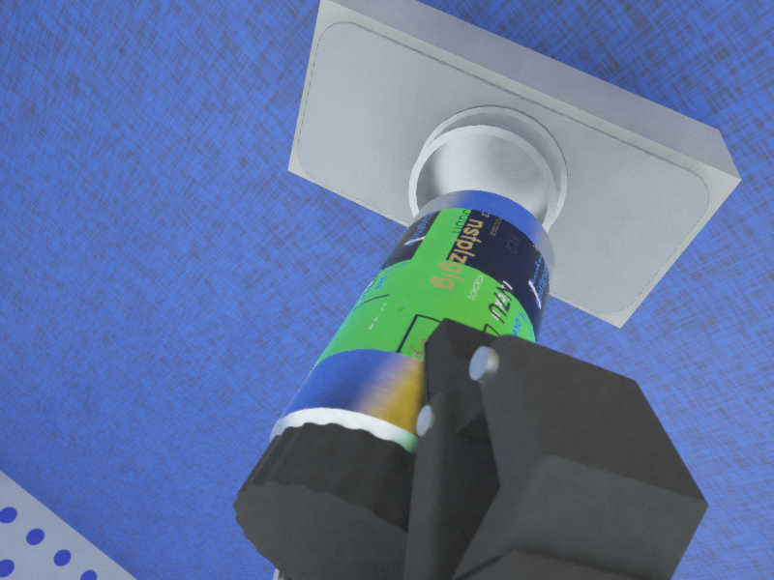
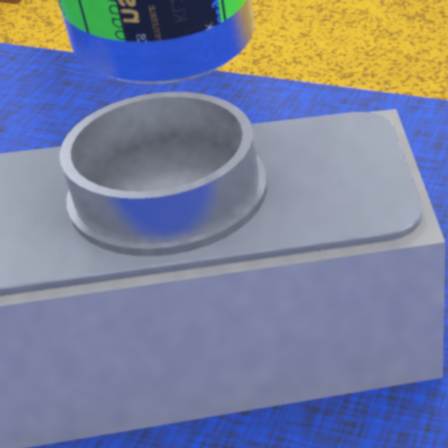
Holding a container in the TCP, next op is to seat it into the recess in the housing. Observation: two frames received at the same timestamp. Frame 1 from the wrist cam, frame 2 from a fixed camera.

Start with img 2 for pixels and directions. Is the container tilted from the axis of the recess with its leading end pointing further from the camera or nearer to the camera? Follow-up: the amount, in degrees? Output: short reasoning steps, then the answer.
If it were straight, the container would be seen about 63° from end-on
It's seen about 59° from end-on
Its rear end leans 63 - 59 = 4° nearer to the camera, so its leading end points further from the camera
Answer: further, 4 degrees
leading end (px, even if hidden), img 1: (478, 255)
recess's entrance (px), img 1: (479, 200)
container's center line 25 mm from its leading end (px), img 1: (456, 305)
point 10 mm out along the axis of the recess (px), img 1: (472, 212)
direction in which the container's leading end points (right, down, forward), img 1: [0.36, -0.59, 0.72]
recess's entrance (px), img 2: (157, 141)
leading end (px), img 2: (165, 36)
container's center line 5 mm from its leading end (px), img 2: (161, 19)
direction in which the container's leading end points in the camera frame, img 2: [-0.03, 0.69, 0.72]
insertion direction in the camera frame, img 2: [0.00, 0.75, 0.67]
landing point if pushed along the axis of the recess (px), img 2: (186, 140)
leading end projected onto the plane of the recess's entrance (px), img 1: (498, 212)
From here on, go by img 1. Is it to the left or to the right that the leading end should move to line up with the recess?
left
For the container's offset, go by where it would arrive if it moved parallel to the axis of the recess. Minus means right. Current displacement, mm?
-7.7 mm
